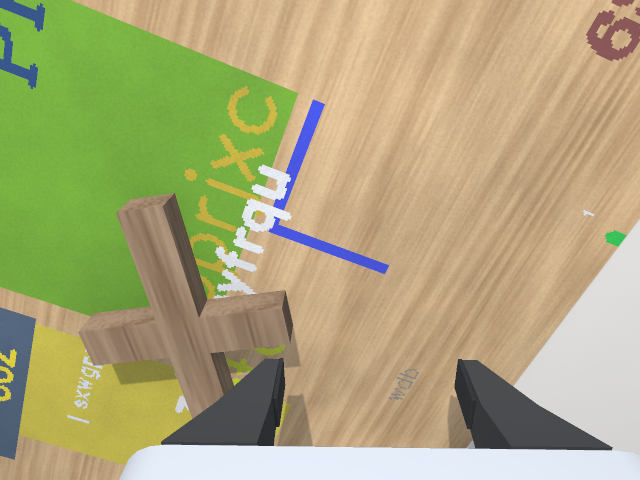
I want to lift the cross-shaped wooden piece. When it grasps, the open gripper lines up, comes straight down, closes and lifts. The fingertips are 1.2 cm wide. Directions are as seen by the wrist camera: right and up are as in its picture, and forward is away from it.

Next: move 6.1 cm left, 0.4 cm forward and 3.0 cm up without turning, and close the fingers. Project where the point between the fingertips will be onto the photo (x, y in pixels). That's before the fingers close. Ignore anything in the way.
(186, 278)

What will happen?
It's held firmly, and lifts cleanly.

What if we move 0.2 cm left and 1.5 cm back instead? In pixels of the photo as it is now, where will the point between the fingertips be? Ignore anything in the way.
(369, 386)
